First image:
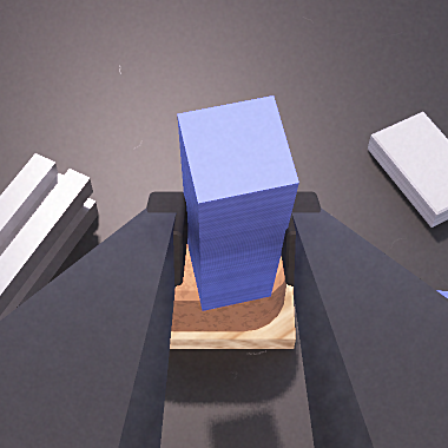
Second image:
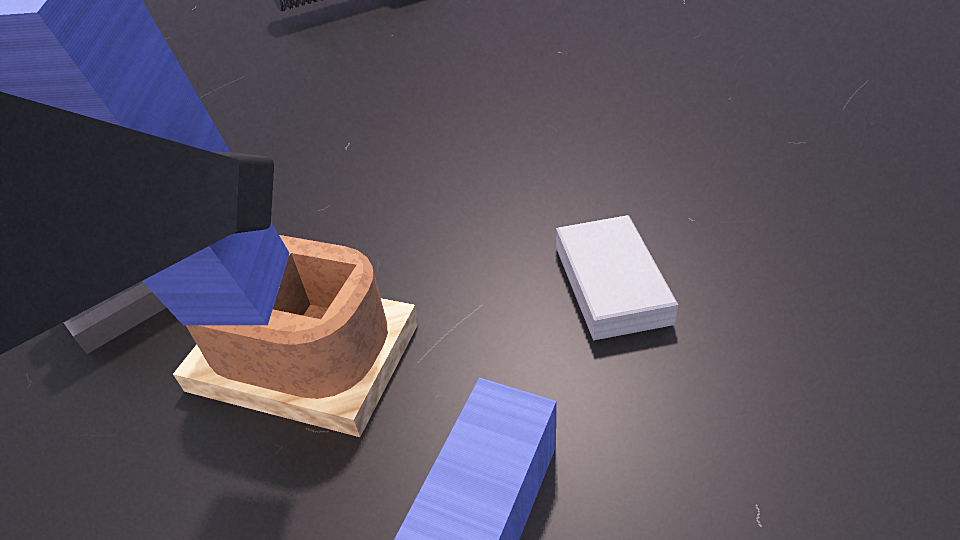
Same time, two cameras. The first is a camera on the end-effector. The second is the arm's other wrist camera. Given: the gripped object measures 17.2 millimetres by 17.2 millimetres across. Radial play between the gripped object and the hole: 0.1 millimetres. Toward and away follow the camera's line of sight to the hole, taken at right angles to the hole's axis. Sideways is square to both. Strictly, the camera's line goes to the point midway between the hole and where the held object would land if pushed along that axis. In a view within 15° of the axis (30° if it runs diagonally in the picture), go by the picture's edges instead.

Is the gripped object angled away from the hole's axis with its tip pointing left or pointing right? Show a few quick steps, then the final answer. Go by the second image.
Tip at x=238, y=288
50 mm back along its center line: x=87, y=84
If it were straight, that would be at x=125, y=48
The difference has a component of 46.0 px left
At about 7.63 px/mm, that's 46.0 / 7.63 = 6.0 mm
Its top leans asin(6.0 / 50) = 7° that way, so its tip points right
Answer: right
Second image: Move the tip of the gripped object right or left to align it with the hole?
right
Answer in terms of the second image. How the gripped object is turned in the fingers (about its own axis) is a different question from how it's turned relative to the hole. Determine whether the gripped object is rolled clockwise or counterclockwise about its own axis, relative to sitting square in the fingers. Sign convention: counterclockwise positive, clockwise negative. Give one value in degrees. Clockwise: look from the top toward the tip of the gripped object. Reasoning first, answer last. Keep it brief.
Across its tip, its midline runs from x=197, y=288 to x=279, y=287
Square in the fingers, that would run from x=201, y=280 to x=275, y=296
So it's rolled about 13° counterclockwise
Answer: 13
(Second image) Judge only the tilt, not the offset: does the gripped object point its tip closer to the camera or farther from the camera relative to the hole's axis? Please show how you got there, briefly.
If it were straight, the gripped object would be seen about 50° from end-on
It's seen about 43° from end-on
Its top leans 50 - 43 = 7° closer to the camera, so its tip points farther from the camera
Answer: farther
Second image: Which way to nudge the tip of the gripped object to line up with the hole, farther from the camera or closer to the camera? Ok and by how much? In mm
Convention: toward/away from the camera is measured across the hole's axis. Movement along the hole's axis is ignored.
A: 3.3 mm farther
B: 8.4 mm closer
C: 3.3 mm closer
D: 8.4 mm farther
D
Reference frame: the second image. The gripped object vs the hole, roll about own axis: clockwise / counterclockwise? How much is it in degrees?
counterclockwise, 13 degrees
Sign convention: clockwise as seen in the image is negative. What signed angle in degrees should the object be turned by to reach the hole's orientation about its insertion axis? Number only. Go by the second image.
-13
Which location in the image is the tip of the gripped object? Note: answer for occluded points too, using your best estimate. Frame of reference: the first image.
x=228, y=270
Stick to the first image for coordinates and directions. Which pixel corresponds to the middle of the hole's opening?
x=239, y=245
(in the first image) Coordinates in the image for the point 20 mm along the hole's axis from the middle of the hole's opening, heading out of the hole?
x=240, y=204
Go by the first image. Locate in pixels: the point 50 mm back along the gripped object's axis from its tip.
x=234, y=187
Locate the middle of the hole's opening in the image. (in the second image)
x=305, y=284
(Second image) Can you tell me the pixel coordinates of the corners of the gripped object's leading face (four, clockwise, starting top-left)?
x=211, y=254, x=289, y=253, x=267, y=325, x=183, y=325
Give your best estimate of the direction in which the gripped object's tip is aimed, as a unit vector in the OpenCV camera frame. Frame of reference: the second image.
[0.12, 0.58, 0.80]
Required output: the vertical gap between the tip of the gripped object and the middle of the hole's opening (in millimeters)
12.9 mm
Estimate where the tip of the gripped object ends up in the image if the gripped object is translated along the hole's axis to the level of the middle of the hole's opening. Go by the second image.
x=258, y=330
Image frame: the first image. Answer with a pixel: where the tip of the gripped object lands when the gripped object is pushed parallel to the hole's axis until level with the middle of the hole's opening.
x=228, y=294
